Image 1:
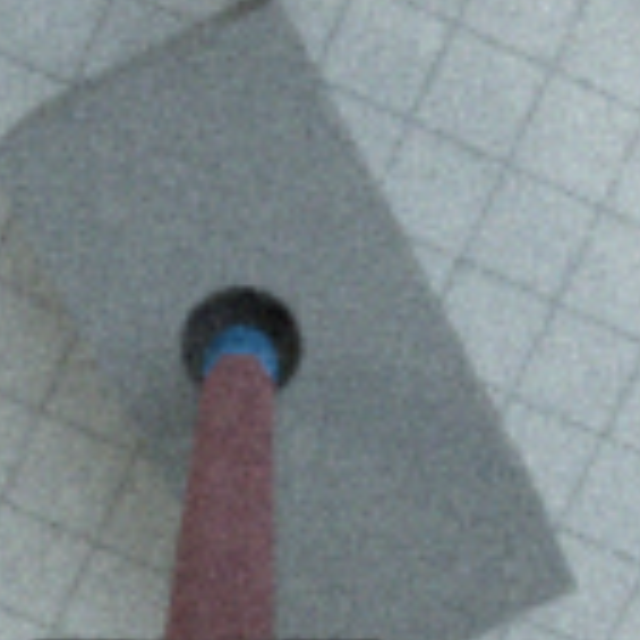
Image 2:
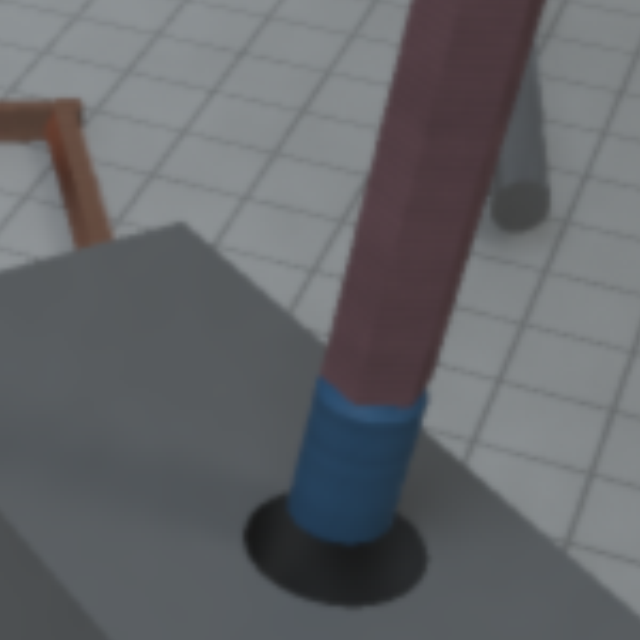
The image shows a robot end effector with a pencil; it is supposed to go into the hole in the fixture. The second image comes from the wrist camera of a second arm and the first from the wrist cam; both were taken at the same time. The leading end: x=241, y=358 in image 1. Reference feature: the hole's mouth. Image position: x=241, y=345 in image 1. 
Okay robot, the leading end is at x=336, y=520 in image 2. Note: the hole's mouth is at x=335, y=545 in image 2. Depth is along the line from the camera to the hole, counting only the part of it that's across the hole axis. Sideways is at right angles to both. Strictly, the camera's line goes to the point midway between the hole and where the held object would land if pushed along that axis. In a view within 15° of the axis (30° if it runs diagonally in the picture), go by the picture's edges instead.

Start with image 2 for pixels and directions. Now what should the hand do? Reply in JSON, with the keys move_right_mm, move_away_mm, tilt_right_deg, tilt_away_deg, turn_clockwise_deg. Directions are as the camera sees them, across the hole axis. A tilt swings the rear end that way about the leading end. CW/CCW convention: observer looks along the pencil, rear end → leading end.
{"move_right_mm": 0.3, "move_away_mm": -1.0, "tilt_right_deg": 0, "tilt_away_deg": 0, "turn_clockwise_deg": 0}
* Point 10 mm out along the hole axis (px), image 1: x=239, y=367
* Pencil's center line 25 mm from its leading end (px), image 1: x=236, y=419
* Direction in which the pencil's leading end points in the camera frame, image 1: [0.00, -0.14, 0.99]
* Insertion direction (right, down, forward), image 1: [0.00, -0.14, 0.99]
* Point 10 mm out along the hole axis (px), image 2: x=367, y=426
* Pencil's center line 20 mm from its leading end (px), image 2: x=407, y=261
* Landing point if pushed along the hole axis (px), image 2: x=332, y=536
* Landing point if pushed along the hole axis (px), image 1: x=241, y=355
